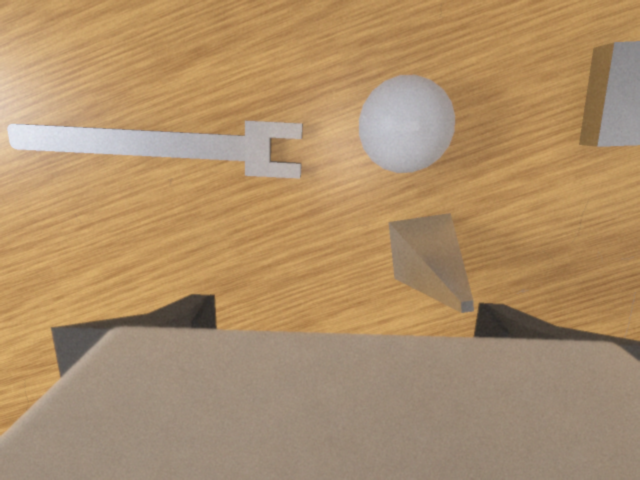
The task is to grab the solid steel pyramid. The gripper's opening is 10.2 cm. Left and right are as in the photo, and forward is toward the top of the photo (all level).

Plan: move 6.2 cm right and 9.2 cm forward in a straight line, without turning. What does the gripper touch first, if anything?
Nothing
